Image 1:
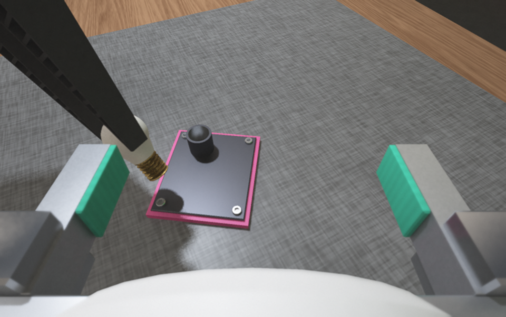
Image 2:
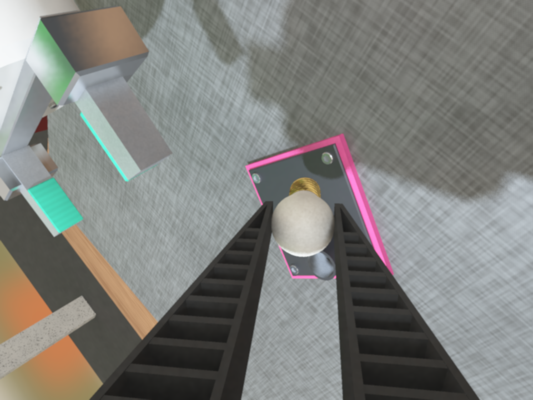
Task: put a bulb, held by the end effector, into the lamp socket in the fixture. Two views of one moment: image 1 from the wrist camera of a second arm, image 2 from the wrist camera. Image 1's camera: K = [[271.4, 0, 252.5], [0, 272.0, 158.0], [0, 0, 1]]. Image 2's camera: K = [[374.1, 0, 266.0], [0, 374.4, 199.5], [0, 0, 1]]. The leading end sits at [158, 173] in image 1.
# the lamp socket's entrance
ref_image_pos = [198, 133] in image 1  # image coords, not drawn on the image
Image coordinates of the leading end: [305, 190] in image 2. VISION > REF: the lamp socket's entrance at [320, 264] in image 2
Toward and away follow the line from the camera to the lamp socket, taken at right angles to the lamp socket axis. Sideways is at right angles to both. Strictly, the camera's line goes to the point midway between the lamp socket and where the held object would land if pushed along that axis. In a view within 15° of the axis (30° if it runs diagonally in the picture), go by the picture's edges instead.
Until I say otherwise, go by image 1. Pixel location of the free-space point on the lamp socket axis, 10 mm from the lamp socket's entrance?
[196, 123]
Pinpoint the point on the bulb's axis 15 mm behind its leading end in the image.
[142, 155]
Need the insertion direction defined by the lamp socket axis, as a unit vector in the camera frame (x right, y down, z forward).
[0.00, 0.62, 0.78]
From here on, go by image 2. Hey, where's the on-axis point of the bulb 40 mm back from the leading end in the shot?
[301, 240]
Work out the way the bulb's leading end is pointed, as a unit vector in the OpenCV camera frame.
[0.12, -0.46, 0.88]
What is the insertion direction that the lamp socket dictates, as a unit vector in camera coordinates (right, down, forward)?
[0.61, -0.39, 0.69]
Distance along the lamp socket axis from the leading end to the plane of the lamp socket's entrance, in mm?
6 mm
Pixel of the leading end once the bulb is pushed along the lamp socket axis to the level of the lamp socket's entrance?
[312, 185]
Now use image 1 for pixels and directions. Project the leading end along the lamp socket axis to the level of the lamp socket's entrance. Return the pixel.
[161, 179]
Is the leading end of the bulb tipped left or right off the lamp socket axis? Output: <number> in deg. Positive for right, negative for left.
+18
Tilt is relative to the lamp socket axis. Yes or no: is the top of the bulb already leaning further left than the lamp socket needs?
yes
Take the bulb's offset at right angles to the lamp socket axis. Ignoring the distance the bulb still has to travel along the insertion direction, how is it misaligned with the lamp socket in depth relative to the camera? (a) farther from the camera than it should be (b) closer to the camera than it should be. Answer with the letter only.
b
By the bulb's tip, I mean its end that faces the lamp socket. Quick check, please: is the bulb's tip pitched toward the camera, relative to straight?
Yes
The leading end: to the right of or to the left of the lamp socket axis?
left
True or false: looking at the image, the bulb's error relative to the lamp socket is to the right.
False
